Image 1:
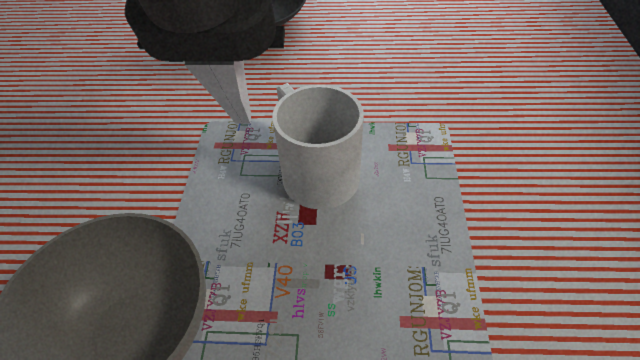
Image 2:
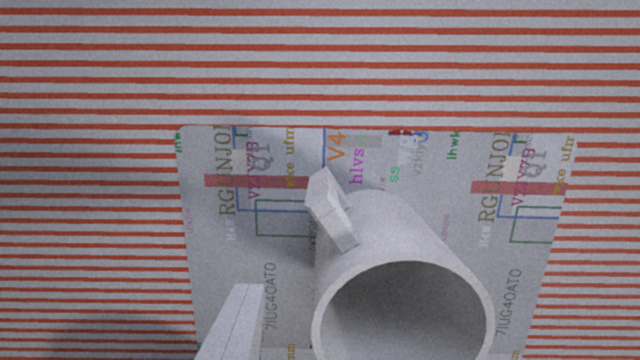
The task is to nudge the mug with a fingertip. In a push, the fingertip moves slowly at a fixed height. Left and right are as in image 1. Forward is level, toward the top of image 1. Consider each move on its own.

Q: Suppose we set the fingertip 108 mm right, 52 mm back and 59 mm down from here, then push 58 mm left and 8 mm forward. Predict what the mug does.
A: It slides, and turns clockwise by about 25° (seen from above).

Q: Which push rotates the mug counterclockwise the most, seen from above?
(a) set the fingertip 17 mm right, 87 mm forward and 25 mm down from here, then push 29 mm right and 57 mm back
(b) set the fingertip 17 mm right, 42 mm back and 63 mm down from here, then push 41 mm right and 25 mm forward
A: (b)

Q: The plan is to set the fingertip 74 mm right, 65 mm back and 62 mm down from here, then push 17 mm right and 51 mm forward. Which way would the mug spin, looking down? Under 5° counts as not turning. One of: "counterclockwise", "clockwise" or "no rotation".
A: counterclockwise

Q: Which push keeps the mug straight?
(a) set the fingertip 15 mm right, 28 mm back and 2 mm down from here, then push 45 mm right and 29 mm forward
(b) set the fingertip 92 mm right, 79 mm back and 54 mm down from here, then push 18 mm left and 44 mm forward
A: (b)

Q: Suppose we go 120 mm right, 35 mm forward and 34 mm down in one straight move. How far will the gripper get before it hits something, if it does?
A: About 24 mm

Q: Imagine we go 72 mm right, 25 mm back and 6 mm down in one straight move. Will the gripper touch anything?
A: Yes.
